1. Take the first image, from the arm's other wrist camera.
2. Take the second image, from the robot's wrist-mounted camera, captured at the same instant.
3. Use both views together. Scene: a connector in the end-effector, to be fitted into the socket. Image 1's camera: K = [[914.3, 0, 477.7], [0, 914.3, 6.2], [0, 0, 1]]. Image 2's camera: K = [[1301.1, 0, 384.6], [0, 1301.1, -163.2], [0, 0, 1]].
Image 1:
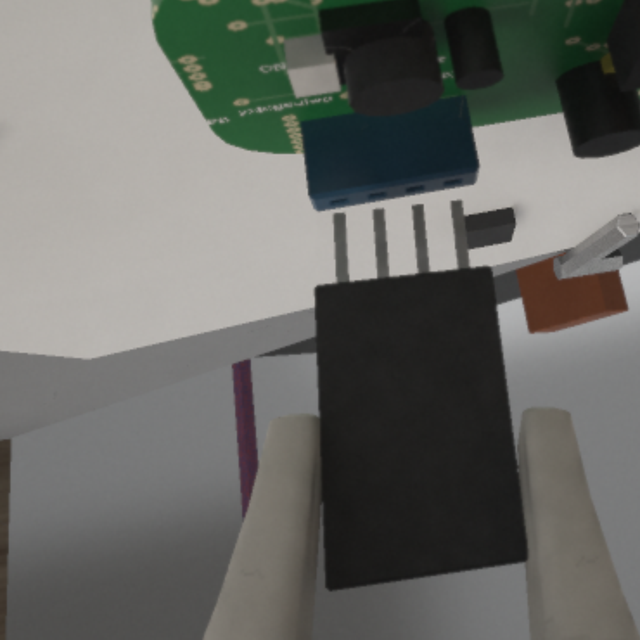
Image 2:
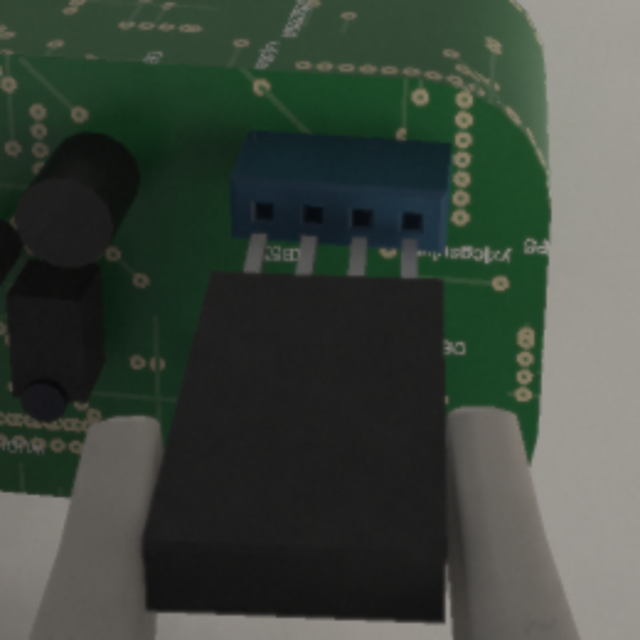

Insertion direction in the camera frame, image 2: [0.10, -0.26, 0.96]
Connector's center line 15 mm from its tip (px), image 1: x=413, y=386
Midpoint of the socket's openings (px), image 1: x=396, y=192
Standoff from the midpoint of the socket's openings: 1.7 mm

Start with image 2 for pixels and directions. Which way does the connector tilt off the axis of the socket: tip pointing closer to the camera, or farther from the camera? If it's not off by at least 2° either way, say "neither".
neither
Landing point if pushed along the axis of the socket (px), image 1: x=395, y=189
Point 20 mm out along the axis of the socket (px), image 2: x=287, y=411
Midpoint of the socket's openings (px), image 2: x=336, y=218
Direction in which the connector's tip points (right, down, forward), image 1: [-0.12, -0.87, 0.47]
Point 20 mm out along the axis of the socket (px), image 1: x=433, y=428
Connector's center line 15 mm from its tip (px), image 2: x=316, y=395
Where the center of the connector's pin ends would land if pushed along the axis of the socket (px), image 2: x=337, y=229

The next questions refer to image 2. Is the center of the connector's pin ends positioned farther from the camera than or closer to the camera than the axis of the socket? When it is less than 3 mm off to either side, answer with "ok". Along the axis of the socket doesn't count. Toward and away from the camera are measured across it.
ok

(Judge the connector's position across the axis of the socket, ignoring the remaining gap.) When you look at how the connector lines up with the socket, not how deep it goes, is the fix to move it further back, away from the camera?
No
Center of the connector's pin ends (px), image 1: x=398, y=208

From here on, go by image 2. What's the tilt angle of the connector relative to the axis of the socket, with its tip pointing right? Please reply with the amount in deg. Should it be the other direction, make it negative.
-4.3

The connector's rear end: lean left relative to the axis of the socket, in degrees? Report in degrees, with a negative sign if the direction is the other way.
-4.3
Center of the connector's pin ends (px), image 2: x=334, y=243

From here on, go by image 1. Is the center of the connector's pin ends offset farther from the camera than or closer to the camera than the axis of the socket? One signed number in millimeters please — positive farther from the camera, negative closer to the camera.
-0.9

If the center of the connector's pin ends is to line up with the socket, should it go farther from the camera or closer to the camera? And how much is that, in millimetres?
0.9 mm farther

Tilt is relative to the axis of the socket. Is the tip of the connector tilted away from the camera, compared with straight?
Yes

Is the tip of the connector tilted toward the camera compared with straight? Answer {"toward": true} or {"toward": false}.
{"toward": false}
